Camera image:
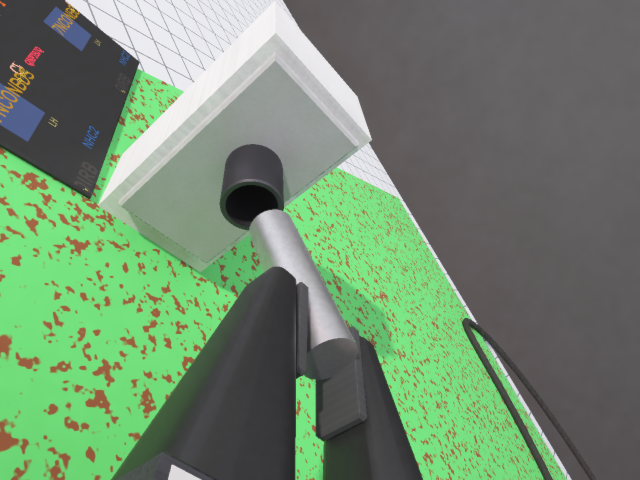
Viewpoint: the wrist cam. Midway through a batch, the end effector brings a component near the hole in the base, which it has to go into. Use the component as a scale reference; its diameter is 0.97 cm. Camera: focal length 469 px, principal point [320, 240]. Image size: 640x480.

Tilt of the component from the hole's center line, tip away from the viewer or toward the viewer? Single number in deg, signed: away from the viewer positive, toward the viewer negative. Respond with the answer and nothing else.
+3

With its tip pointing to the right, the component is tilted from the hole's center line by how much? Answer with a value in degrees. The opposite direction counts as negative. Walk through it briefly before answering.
Tip at [271, 228]
30 mm back along its center line: [316, 330]
If it were straight, that would be at [271, 341]
The difference has a component of 45.1 px to the right
At about 5.96 px/mm, that's 45.1 / 5.96 = 7.6 mm
Its tail end leans asin(7.6 / 30) = 15° that way, so its tip points to the left
Answer: -15

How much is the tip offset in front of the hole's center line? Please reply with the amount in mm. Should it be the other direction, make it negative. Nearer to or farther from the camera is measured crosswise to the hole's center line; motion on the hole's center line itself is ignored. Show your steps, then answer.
Tip at [271, 228], hole at [252, 206]
Gap along the axis ≈ 8.4 mm
Pushed straight in, it lands at [271, 205]
Its miss has a component of 1.9 px toward the viewer
Scale that way ≈ 3.54 px/mm
Offset = 1.9 / 3.54 = 0.5 mm
Answer: +0.5

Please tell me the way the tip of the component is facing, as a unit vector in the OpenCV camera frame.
[-0.33, -0.59, 0.74]

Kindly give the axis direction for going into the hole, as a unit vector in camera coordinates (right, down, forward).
[-0.08, -0.64, 0.76]

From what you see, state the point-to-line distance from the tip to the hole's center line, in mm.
4.4 mm
